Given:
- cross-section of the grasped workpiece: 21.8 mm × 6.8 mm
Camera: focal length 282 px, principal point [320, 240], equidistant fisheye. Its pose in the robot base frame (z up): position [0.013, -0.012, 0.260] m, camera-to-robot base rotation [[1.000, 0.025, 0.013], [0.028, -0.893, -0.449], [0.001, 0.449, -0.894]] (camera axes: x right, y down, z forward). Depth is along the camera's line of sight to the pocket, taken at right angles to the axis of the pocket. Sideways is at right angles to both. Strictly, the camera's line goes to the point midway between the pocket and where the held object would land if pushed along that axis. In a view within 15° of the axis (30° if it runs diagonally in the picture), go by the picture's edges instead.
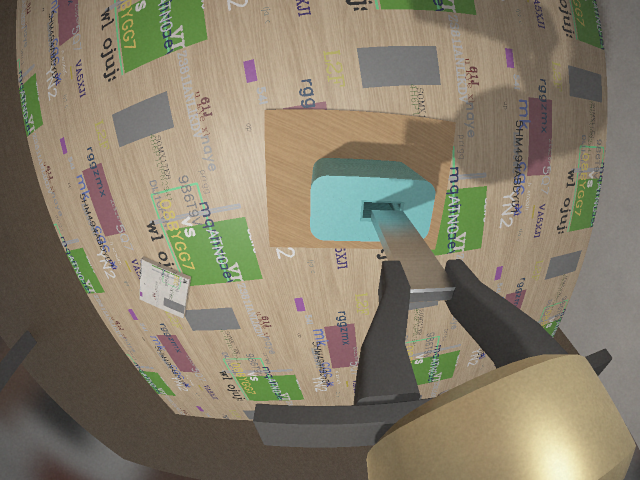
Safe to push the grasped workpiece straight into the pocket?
Yes. It's lined up and straight, so push it straight in.

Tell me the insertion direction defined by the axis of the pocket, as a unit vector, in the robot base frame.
[0.00, 0.00, -1.00]

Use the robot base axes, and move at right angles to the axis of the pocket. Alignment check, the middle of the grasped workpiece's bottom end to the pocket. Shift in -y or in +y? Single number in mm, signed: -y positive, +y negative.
2

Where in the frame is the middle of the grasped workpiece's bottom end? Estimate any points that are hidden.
[386, 214]

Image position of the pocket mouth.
[382, 211]

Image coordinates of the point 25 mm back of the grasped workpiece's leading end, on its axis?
[395, 229]

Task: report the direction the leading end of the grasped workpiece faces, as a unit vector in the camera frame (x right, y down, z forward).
[0.00, -0.45, 0.89]

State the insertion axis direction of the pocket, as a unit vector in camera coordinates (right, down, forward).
[0.00, -0.45, 0.89]

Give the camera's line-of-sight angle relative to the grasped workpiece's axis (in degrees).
25.2

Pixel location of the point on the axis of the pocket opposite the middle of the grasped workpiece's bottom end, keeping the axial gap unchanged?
[385, 217]

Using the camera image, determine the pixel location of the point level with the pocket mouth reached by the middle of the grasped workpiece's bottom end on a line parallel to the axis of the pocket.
[383, 209]
